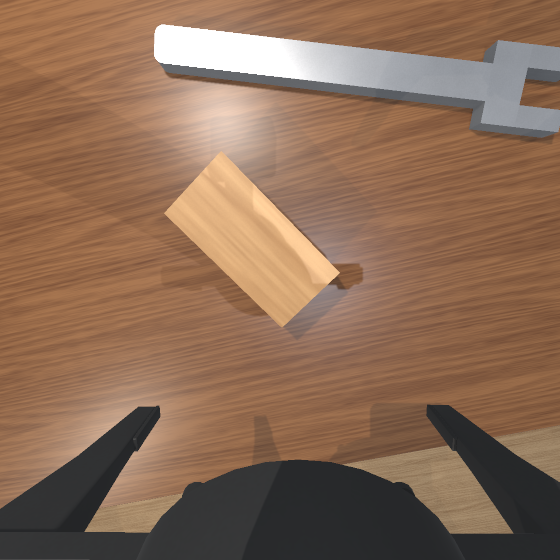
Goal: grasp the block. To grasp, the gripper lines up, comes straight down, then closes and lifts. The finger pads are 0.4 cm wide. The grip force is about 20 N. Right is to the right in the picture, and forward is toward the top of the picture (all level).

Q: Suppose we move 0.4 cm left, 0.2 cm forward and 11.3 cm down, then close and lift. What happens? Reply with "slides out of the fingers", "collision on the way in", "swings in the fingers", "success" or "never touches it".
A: slides out of the fingers

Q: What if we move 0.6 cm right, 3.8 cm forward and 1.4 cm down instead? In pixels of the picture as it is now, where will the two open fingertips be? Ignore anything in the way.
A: [184, 297] and [434, 295]

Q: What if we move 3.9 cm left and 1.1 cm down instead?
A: [72, 393] and [311, 392]
